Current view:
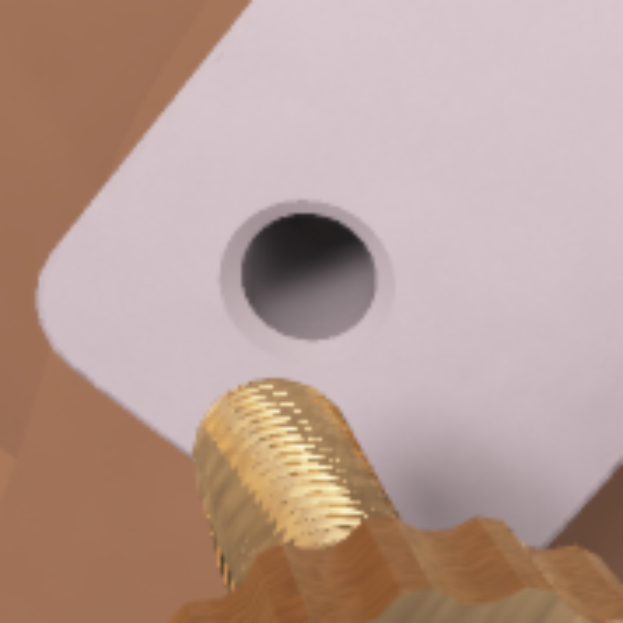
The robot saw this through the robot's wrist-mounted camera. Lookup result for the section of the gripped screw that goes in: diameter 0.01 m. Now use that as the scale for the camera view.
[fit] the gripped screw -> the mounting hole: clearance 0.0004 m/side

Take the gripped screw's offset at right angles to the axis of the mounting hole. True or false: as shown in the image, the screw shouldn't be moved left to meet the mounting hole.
False
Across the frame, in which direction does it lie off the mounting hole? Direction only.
right
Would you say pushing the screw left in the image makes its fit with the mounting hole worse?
No
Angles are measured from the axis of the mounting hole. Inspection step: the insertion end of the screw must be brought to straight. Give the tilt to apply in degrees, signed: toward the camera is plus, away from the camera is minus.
7.5°
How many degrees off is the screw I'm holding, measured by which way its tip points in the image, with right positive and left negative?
-11.4°
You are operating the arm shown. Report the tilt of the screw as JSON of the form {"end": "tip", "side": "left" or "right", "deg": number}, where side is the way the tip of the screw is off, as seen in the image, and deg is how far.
{"end": "tip", "side": "left", "deg": 11.4}
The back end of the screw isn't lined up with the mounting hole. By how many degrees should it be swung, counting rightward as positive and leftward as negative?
-11.4°
